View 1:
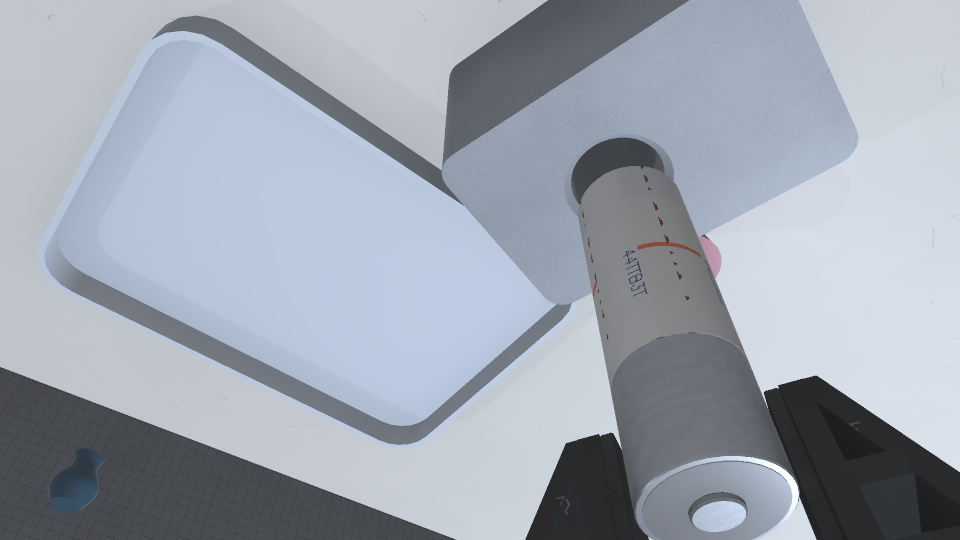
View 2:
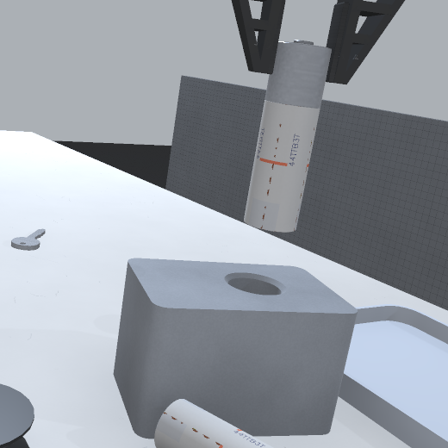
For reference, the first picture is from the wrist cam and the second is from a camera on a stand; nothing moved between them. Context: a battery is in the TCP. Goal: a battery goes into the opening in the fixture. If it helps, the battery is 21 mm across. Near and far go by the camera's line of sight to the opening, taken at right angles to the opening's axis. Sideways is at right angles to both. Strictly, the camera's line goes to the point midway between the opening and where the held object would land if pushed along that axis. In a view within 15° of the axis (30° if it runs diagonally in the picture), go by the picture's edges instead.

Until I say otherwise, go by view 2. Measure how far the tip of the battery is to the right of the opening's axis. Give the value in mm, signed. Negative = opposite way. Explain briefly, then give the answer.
Tip at (269, 225), opening at (255, 283)
Gap along the axis ≈ 29.0 mm
Pushed straight in, it lands at (257, 292)
Its miss has a component of 3.5 px to the right
Scale that way ≈ 2.41 px/mm
Offset = 3.5 / 2.41 = 1.5 mm
=> 1.5

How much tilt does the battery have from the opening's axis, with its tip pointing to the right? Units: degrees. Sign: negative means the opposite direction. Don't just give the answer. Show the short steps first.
Tip at (269, 225)
50 mm back along its center line: (293, 99)
If it were straight, that would be at (292, 99)
The difference has a component of 0.2 px to the right
At about 2.68 px/mm, that's 0.2 / 2.68 = 0.1 mm
Its back end leans asin(0.1 / 50) = 0° that way
=> 0

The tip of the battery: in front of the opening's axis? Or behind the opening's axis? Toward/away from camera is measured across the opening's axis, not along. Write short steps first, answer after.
View 2: tip at (269, 225), opening at (255, 283)
View 1: tip at (629, 209), opening at (618, 183)
Let g be the gap along the axis, d the offset away from view 2's camera, and s the offset to the right in view 2
s ≈ 1.4 mm
In view 2 it looks 23.9 mm out along the axis: 0.95 g + 0.31 d = 23.9
In view 1 it looks 5.8 mm out along the axis: 0.54 g + 0.83 d - 0.14 s = 5.8
Solving: g = 28.9 mm, d = -11.6 mm
=> In front

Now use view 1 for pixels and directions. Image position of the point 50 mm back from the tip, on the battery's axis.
(682, 392)

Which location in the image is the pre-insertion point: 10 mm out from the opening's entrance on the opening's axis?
(625, 205)

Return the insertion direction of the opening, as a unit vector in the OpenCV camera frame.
[0.00, -0.61, 0.79]

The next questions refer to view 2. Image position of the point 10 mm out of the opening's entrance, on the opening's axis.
(259, 261)

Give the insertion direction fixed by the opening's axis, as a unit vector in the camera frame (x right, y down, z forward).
[-0.13, 0.96, 0.26]

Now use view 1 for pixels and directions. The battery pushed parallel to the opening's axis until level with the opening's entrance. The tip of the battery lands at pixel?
(609, 142)

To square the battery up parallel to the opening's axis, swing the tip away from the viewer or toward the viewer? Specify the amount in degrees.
0°
